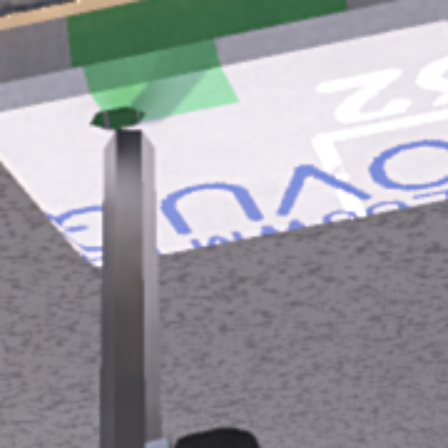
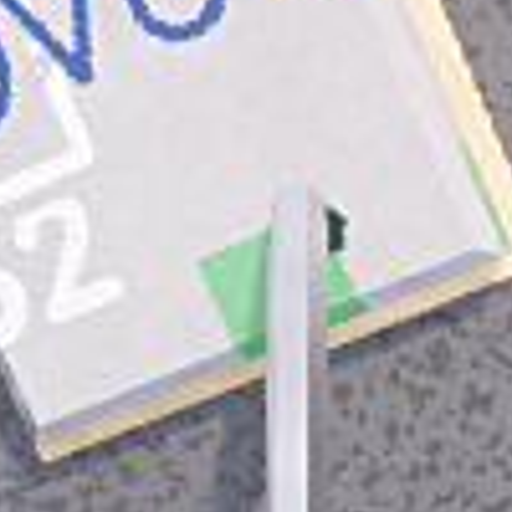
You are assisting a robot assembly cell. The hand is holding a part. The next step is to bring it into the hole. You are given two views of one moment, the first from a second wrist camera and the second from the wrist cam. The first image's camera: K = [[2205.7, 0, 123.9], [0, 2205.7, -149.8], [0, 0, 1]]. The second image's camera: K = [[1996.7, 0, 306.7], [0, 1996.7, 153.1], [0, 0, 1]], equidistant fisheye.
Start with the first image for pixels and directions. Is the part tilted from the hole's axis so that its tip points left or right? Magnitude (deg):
right, 4°

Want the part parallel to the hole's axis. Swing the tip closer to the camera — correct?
yes

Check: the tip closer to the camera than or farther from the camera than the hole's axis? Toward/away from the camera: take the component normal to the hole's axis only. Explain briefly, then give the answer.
The first image: tip at (129, 146), hole at (117, 118)
The second image: tip at (298, 200), hole at (318, 231)
Let g be the gap along the axis, d the offset away from the first image's camera, and s the offset to the right in the first image
s ≈ 0.7 mm
In the first image it looks 2.5 mm out along the axis: 0.92 g + 0.4 d = 2.5
In the second image it looks -3.0 mm across the axis (down is positive): -0.89 d - 0.46 s = -3.0
Solving: g = 1.4 mm, d = 3.0 mm
Answer: farther

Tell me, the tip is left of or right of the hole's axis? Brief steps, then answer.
Tip at (129, 146), hole at (117, 118)
Gap along the axis ≈ 1.5 mm
Pushed straight in, it lands at (127, 131)
Its miss has a component of 8.4 px right
Scale that way ≈ 11.47 px/mm
Offset = 8.4 / 11.47 = 0.7 mm
Answer: right

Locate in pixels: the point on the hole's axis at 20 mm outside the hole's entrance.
(143, 342)

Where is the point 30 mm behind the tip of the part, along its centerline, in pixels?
(130, 372)

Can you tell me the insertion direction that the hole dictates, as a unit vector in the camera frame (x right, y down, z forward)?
[-0.11, -0.85, 0.51]

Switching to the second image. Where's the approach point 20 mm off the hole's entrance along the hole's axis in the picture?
(261, 277)

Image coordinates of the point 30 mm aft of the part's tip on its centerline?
(297, 480)

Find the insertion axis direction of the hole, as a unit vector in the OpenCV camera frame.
[0.21, -0.13, 0.97]

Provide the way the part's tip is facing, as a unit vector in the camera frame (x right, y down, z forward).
[0.00, -0.62, 0.78]

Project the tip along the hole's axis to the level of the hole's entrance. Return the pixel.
(302, 197)
